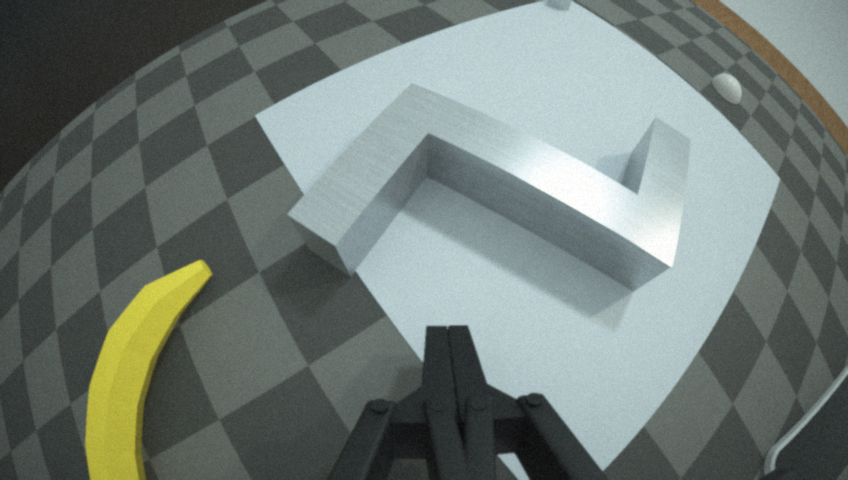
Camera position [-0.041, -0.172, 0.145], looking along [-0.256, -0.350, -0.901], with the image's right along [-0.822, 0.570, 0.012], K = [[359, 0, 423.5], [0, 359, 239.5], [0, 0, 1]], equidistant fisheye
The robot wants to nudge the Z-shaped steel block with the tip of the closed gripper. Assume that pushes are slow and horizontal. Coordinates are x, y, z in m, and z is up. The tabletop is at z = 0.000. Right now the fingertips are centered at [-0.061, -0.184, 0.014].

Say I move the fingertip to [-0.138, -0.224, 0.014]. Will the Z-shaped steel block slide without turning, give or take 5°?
Yes.

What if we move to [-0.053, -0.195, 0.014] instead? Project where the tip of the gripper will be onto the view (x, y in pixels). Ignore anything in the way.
[410, 331]
